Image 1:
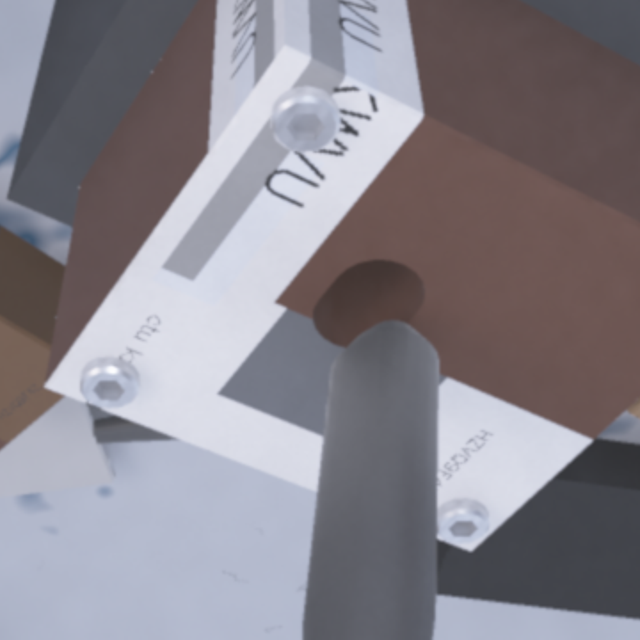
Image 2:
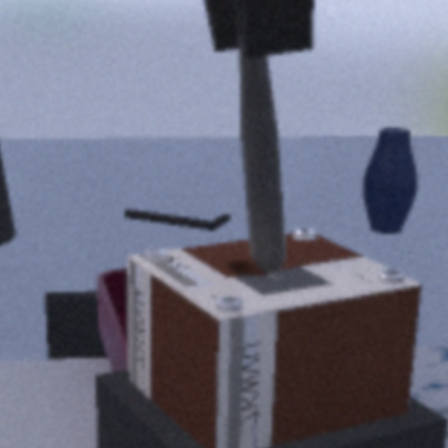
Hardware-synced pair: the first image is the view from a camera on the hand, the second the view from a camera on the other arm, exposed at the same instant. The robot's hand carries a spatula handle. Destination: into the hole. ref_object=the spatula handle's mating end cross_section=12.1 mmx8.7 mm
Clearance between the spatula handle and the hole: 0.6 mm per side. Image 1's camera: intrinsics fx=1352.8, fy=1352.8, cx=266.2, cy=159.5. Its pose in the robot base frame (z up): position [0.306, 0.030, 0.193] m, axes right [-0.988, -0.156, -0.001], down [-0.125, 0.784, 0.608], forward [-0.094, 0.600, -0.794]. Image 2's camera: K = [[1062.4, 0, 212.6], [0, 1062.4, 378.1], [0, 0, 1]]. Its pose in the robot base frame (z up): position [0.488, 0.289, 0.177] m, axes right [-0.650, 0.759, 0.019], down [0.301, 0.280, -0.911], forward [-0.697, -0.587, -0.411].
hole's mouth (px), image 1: (368, 305)
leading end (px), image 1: (385, 343)
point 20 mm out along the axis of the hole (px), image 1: (380, 454)
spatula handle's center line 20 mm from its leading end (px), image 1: (376, 483)
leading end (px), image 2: (269, 268)
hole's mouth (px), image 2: (248, 268)
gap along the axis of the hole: 0.5 mm
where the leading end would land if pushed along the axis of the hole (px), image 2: (269, 269)
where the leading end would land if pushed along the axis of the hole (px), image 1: (385, 340)
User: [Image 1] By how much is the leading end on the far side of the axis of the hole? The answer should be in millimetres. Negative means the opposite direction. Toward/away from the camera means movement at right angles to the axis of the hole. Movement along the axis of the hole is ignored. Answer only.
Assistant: 5.3
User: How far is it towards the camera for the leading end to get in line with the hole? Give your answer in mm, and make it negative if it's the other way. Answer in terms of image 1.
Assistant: 5.3
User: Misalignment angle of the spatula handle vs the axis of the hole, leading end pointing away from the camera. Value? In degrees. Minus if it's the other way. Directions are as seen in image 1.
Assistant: 4
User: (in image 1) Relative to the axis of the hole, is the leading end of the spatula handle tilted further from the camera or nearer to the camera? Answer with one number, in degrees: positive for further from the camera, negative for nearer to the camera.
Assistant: 4
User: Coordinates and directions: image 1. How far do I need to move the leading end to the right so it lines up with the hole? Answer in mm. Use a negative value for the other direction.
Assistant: -1.5
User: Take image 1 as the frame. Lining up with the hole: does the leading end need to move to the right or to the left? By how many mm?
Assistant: left, 1.5 mm
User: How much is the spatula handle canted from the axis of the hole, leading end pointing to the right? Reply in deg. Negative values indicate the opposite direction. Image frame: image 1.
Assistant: 6
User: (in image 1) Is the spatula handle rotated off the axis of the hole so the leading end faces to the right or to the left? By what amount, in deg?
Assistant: right, 6°
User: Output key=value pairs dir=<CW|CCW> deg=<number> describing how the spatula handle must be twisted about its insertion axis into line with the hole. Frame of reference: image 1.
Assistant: dir=CCW deg=17
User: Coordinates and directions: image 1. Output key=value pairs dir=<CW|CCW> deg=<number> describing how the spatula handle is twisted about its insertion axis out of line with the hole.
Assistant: dir=CW deg=17
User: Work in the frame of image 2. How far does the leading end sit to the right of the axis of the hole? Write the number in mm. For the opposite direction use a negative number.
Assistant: 5.4
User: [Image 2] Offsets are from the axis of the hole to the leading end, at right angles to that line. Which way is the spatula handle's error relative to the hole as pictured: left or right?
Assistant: Right
